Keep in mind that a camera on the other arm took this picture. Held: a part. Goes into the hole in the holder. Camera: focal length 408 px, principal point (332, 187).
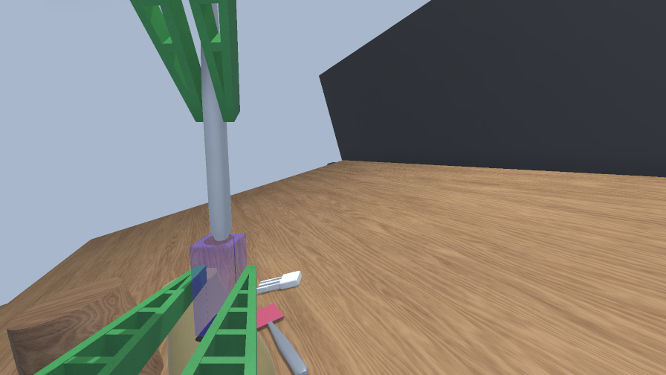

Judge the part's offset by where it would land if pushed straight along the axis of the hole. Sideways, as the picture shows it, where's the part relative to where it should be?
Too far right
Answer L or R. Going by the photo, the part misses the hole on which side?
R
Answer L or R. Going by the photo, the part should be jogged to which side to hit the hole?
L
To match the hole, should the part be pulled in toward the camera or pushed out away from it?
Pushed out
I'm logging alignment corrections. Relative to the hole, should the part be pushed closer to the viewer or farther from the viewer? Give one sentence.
It should be pushed farther from the viewer.
